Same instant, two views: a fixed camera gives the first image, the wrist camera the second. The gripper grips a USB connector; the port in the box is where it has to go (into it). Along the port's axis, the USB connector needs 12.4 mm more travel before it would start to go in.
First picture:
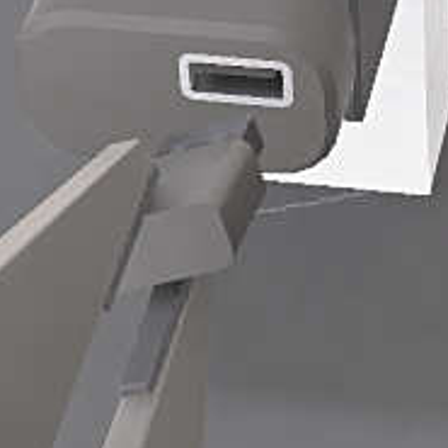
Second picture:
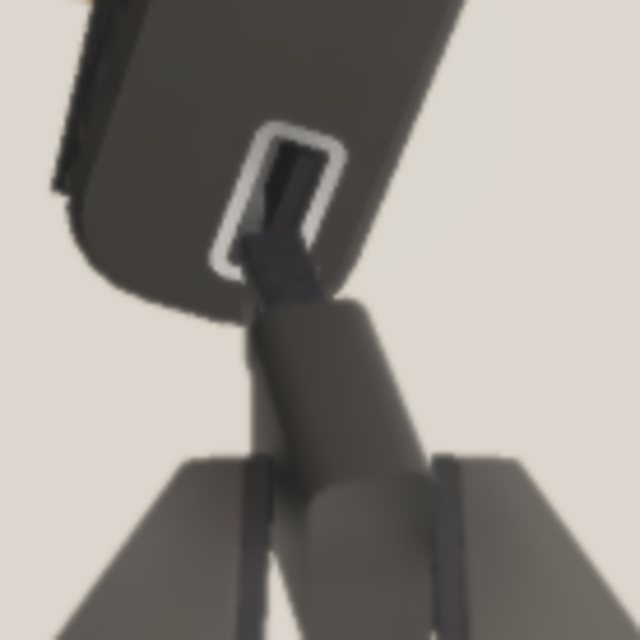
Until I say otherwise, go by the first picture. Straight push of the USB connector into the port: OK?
No. Swing the USB connector's tail end 4° to the right and 14° further from the camera, pivoting on its tip. Turn it 20° clockwise, as seen from its tail end. Then push it straight in.
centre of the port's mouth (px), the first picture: (236, 80)
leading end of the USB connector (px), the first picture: (214, 141)
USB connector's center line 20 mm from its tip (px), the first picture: (176, 209)
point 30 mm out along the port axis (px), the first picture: (182, 233)
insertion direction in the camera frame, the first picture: [0.24, -0.56, 0.79]
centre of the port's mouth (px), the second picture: (277, 207)
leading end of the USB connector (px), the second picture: (271, 294)
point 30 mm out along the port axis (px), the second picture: (264, 435)
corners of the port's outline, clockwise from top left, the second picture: (272, 133), (332, 152), (281, 279), (223, 262)
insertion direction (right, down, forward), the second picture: [0.01, -0.47, 0.88]
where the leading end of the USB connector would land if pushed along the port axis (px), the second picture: (276, 208)
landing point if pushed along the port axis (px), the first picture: (236, 80)
